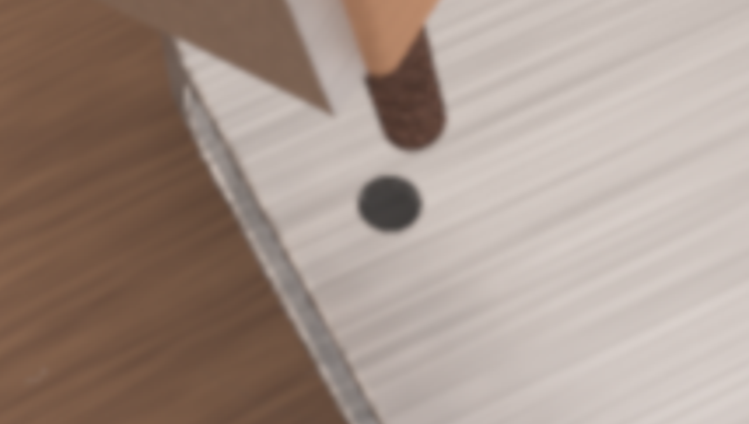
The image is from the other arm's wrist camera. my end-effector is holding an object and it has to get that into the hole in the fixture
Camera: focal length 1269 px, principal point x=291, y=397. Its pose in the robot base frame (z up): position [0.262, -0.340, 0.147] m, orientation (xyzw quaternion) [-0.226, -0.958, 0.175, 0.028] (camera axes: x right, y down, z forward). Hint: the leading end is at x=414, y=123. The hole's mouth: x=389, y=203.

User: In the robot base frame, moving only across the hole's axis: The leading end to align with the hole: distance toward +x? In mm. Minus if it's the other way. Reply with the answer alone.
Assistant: 1

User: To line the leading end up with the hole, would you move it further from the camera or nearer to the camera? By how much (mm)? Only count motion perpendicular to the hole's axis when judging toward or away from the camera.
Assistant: further, 1 mm

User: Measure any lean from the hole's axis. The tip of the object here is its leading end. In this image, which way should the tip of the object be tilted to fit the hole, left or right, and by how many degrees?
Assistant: Left, 11 degrees

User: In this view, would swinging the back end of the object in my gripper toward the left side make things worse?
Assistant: Yes

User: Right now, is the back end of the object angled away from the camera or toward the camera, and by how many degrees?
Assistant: Toward the camera, 5 degrees

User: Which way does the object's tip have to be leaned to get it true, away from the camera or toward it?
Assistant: Toward

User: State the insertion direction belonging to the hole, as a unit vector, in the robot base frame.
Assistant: [0.00, 0.00, -1.00]

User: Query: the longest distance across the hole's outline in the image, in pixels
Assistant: 66 px

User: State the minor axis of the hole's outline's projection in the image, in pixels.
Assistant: 58 px

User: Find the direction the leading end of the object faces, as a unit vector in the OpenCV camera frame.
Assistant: [0.23, 0.27, 0.93]

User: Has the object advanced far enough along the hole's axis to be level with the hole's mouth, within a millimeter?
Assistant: no

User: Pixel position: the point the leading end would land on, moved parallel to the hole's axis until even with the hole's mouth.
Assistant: x=403, y=215

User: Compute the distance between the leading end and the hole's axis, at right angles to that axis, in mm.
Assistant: 2 mm
